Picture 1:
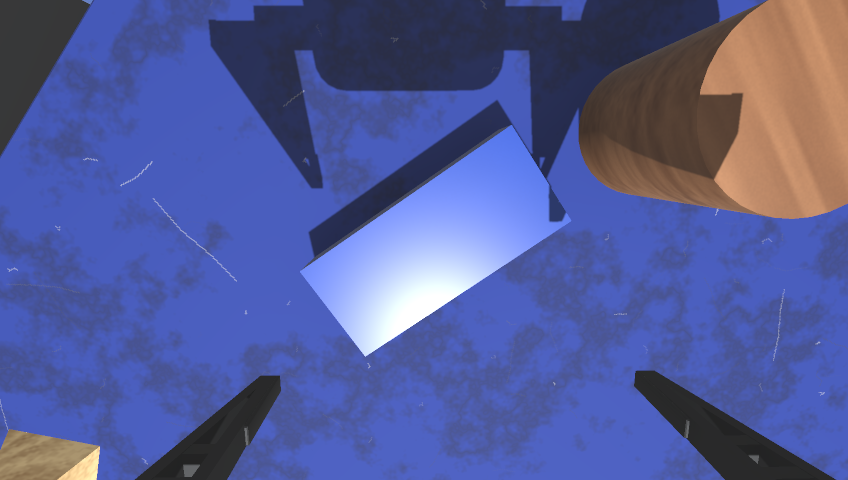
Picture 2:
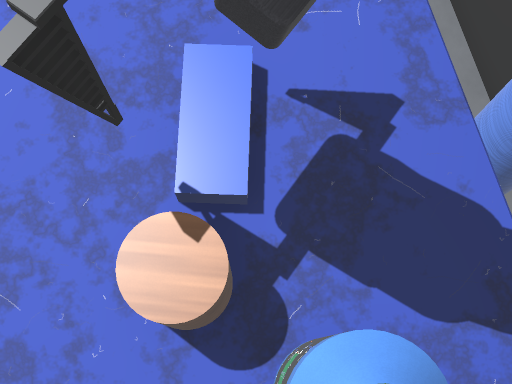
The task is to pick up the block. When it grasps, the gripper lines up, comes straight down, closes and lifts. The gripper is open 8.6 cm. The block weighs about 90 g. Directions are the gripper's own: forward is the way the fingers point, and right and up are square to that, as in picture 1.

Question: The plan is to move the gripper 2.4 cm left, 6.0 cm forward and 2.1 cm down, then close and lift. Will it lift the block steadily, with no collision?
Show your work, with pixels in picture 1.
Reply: Open fingertips: (269, 353) and (490, 350)
Their height above the table: 2.9 cm
Way in: clear.
Between the pads: nothing. They close 0.5 cm short of it.
Answer: No.

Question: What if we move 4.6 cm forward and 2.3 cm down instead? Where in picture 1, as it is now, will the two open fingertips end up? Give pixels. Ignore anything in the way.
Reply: (325, 374) and (564, 371)
